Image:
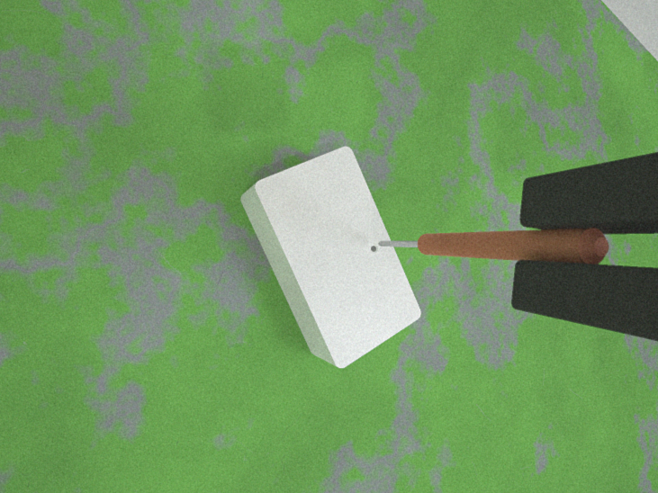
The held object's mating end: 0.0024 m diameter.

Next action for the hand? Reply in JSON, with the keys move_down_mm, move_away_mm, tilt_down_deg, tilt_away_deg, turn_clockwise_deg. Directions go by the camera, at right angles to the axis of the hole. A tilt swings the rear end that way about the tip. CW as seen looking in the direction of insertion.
{"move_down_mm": 2.1, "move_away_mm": -0.1, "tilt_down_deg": -3, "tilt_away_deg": 7, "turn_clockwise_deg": 0}
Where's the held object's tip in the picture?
(378, 243)
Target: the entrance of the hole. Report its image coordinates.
(374, 248)
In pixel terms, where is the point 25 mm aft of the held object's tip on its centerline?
(405, 243)
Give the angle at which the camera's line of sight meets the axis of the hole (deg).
30.1
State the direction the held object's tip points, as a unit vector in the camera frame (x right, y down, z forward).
[-0.28, 0.00, 0.96]
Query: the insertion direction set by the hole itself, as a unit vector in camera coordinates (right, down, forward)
[-0.39, 0.07, 0.92]
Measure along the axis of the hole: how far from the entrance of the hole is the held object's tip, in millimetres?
3.4 mm
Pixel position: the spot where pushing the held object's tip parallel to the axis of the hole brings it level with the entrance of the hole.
(374, 243)
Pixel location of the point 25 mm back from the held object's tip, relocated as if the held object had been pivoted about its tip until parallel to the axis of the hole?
(413, 239)
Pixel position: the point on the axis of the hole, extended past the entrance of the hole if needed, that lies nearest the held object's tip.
(378, 248)
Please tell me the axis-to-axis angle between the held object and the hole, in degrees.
8.0
